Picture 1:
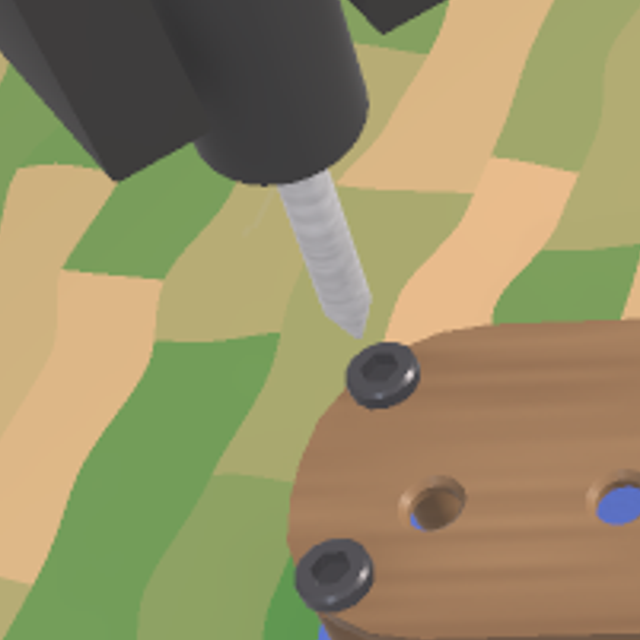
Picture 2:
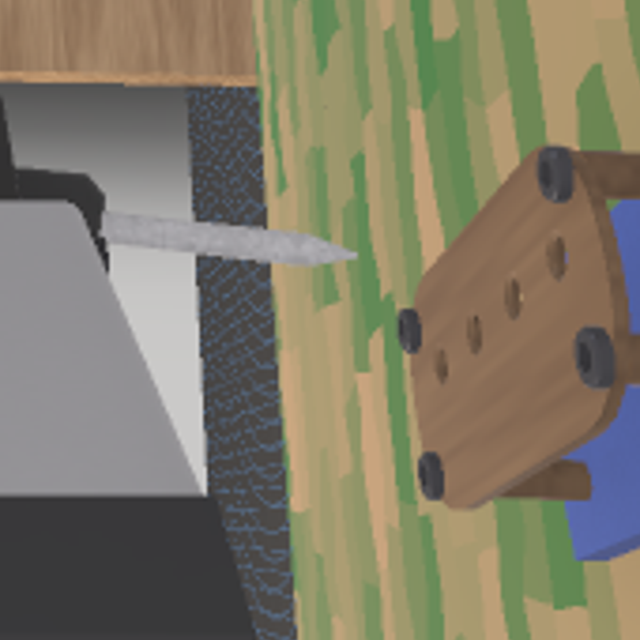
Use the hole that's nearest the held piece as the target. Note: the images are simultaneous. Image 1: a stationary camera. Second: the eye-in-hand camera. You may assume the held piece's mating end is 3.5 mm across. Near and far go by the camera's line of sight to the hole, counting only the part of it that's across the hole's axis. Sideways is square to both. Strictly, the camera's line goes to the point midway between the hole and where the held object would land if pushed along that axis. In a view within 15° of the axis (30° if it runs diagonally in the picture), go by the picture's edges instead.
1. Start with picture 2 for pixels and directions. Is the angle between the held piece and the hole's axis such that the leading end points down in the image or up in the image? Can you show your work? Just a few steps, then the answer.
Leading end at (356, 255)
20 mm back along its center line: (169, 234)
If it were straight, that would be at (170, 251)
The difference has a component of 16.7 px up in the image
At about 9.39 px/mm, that's 16.7 / 9.39 = 1.8 mm
Its rear end leans asin(1.8 / 20) = 5° that way, so its leading end points down in the image
So: Down

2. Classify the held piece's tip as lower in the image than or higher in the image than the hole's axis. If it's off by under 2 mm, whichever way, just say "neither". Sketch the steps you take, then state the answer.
Leading end at (356, 255), hole at (556, 255)
Gap along the axis ≈ 21.3 mm
Pushed straight in, it lands at (557, 260)
Its miss has a component of 5.0 px down in the image
Scale that way ≈ 9.65 px/mm
Offset = 5.0 / 9.65 = 0.5 mm
So: neither

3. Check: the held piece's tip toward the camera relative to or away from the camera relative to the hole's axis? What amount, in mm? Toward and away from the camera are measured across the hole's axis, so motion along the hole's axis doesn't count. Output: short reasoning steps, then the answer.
Picture 2: leading end at (356, 255), hole at (556, 255)
Picture 1: leading end at (358, 336), hole at (431, 503)
Let g be the gap along the axis, d the offset away from picture 2's camera, and s the offset downward in picture 2
s ≈ 0.5 mm
In picture 2 it looks 19.8 mm out along the axis: 0.93 g + 0.35 d = 19.8
In picture 1 it looks 13.5 mm out along the axis: 0.61 g - 0.59 d + 0.53 s = 13.5
Solving: g = 21.4 mm, d = -0.3 mm
So: Toward, 0.3 mm

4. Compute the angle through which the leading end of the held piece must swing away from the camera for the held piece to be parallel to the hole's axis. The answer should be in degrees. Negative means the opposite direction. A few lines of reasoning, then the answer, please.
If it were straight, the held piece would be seen about 76° from end-on
It's seen about 85° from end-on
Its rear end leans 85 - 76 = 9° away from the camera, so its leading end points toward the camera
So: 9

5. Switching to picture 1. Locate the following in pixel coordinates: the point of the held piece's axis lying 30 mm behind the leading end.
(278, 108)

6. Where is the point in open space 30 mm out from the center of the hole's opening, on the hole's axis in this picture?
(324, 269)

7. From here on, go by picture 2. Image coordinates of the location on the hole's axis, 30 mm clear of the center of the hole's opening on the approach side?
(275, 248)

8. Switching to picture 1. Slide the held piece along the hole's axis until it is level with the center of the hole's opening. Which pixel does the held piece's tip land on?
(432, 497)

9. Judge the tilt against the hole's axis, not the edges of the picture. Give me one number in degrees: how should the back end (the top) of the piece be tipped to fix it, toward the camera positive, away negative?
-10°

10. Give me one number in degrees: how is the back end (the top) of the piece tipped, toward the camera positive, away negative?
+10°

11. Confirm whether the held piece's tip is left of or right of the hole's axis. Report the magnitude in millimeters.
Right, 0.2 mm
